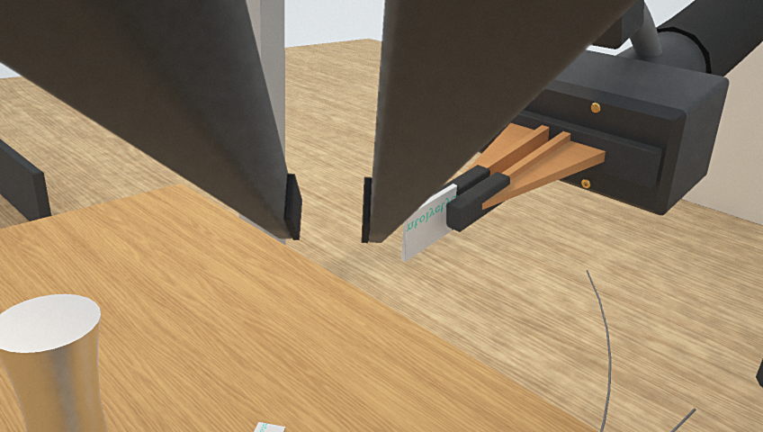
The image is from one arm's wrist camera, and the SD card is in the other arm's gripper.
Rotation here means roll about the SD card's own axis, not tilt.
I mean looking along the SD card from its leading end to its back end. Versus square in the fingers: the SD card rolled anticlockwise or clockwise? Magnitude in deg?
Clockwise, 6.2 degrees
